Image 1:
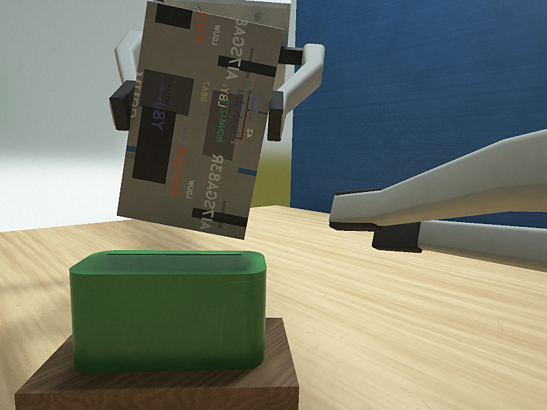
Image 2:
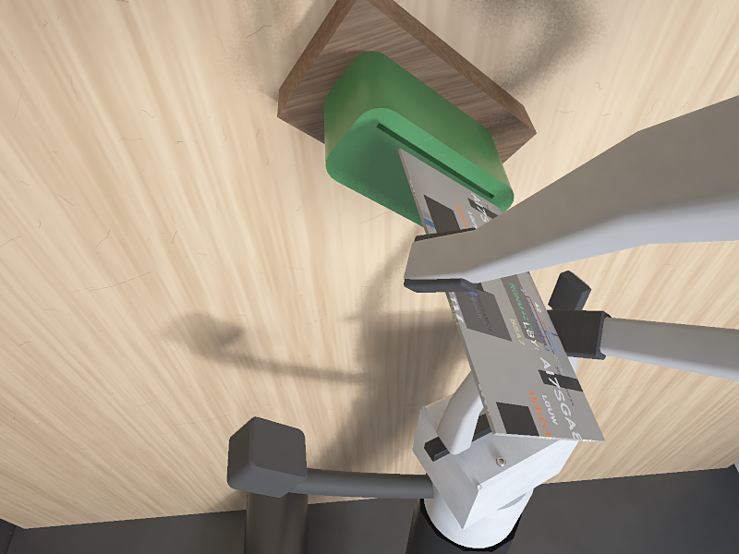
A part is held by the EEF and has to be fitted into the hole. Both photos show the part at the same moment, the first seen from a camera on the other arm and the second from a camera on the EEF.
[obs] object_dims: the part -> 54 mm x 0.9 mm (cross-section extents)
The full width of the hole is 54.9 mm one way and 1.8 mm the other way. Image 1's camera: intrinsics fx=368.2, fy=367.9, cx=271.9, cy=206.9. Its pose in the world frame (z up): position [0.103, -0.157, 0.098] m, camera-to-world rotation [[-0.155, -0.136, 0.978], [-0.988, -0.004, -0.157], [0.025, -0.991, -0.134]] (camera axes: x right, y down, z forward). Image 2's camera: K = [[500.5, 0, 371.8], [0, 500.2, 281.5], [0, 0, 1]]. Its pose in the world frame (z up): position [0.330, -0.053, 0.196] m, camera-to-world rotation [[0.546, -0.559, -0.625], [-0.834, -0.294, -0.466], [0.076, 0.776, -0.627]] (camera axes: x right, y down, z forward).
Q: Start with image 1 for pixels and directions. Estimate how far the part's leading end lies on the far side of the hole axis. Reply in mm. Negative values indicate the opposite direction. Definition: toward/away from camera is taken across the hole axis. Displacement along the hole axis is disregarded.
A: 2.2
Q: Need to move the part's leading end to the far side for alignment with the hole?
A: No
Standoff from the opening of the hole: 10.8 mm
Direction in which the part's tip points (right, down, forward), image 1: [-0.19, 0.97, 0.13]
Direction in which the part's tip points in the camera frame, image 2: [-0.20, -0.83, 0.53]
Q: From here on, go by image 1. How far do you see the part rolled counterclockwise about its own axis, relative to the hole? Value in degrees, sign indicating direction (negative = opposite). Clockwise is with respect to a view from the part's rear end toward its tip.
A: -4
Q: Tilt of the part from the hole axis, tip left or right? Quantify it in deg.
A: 9 deg left
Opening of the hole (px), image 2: (439, 164)
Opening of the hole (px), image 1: (175, 254)
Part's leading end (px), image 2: (454, 182)
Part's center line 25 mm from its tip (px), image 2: (478, 241)
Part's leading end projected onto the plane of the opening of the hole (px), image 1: (181, 252)
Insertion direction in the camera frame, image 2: [-0.08, -0.78, 0.63]
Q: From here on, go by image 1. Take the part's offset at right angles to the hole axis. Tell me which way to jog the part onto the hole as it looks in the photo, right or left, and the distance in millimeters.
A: Left, 2.3 millimeters
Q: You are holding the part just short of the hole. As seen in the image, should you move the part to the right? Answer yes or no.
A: No
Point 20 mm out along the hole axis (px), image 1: (174, 207)
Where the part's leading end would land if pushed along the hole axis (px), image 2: (448, 161)
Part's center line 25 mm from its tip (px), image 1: (190, 169)
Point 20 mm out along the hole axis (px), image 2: (450, 203)
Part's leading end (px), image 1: (180, 227)
